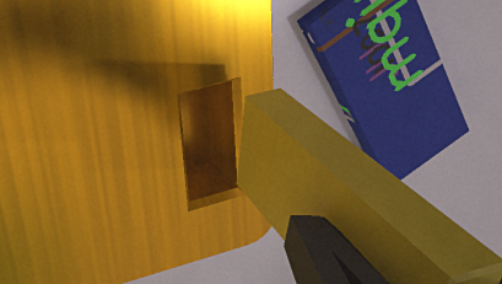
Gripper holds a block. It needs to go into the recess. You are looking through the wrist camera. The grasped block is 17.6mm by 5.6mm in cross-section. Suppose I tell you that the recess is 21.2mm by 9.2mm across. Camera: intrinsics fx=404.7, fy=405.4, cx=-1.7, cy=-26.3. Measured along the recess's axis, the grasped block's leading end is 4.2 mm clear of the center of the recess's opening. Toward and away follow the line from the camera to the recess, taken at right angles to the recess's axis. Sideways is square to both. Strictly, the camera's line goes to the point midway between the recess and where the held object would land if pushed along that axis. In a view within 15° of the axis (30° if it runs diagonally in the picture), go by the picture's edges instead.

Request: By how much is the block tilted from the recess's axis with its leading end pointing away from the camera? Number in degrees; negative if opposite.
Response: -6
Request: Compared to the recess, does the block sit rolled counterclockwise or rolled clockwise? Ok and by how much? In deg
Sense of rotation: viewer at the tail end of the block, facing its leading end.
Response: Clockwise, 1 degree
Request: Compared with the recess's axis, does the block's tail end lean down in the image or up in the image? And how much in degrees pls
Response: Down, 6 degrees
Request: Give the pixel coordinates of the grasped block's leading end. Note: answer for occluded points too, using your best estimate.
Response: x=255, y=136
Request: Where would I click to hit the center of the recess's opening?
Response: x=213, y=146
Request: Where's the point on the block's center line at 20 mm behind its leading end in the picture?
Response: x=389, y=267
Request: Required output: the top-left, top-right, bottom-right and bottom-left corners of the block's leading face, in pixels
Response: x=243, y=94, x=278, y=86, x=266, y=173, x=234, y=181
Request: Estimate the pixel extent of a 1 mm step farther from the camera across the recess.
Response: 4.8
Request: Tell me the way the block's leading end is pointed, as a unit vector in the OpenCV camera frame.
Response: [-0.15, -0.35, 0.93]
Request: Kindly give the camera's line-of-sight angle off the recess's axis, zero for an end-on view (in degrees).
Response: 49 degrees
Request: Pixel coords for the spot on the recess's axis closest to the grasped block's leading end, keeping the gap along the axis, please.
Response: x=231, y=163
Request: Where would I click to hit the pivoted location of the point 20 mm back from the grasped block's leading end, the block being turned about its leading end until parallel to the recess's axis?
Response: x=396, y=247
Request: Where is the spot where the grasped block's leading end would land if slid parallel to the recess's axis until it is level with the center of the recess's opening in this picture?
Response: x=236, y=121
